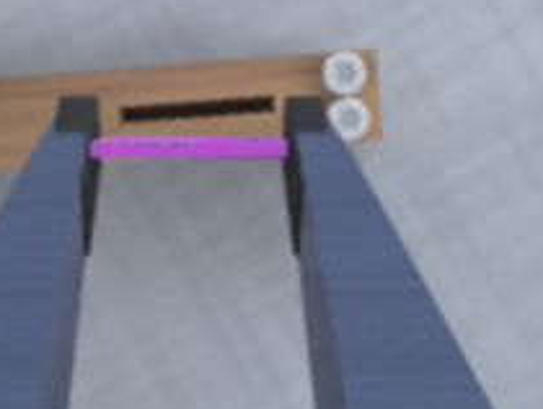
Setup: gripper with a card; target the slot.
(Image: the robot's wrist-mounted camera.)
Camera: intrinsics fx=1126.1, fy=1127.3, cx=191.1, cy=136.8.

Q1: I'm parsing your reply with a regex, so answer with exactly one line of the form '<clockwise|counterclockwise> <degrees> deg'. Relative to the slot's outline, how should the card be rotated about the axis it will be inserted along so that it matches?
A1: counterclockwise 4 deg

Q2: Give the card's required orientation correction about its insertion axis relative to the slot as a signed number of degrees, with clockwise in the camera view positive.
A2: -4°

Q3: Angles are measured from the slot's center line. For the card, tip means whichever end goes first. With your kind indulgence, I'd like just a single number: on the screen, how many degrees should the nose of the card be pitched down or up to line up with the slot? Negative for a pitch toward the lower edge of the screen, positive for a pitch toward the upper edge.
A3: -2°

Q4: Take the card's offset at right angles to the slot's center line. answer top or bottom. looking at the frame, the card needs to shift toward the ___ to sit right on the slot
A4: top

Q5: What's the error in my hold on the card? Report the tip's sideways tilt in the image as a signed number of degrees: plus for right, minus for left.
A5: 2°

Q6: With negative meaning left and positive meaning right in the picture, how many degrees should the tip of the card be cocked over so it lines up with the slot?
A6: -2°

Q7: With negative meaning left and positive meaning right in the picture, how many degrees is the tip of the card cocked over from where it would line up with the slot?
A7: 2°
